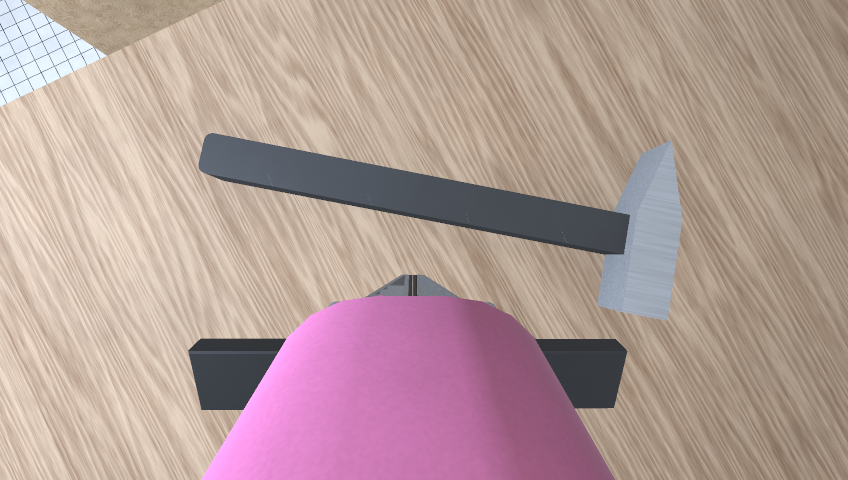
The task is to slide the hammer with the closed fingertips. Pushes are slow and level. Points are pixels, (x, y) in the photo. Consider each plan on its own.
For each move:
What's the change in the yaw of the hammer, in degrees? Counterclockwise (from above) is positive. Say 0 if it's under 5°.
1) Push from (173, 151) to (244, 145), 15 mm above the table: 0
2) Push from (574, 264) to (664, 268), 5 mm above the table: 44
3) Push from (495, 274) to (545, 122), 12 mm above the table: -50
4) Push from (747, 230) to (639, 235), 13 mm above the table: 0
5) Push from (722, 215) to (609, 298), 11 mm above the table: -24
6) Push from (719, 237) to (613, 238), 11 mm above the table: 0
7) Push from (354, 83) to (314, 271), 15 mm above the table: 23
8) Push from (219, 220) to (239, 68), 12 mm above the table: -16
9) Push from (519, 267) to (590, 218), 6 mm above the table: -25
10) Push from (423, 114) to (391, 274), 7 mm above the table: 29
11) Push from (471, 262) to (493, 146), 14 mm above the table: -30
